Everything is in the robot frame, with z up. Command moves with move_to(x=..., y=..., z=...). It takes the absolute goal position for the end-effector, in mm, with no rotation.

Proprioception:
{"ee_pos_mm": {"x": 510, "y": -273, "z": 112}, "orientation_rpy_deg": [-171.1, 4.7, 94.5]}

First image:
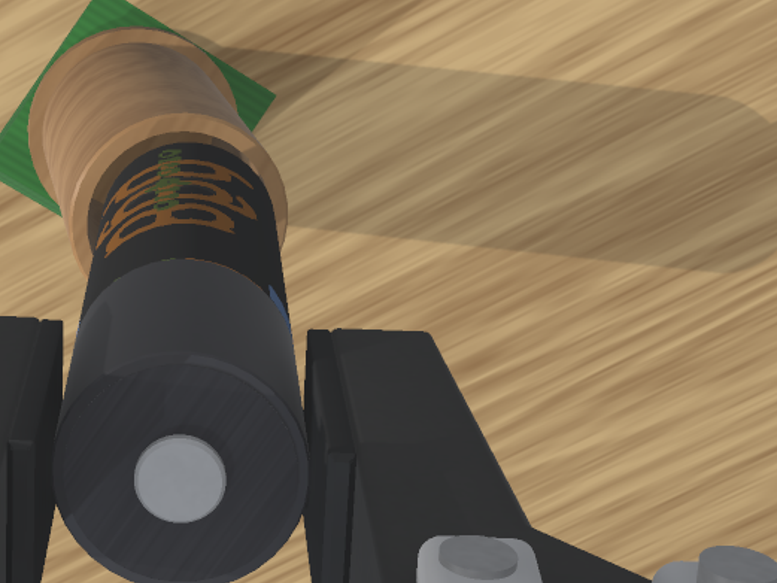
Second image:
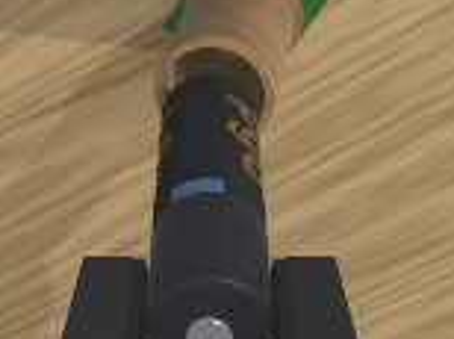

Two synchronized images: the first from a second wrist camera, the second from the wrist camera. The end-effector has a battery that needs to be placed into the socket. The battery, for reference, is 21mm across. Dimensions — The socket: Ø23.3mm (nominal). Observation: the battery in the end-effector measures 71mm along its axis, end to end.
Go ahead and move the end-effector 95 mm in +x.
move_to(x=605, y=-273, z=112)
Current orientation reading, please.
[-171.1, 4.7, 94.5]
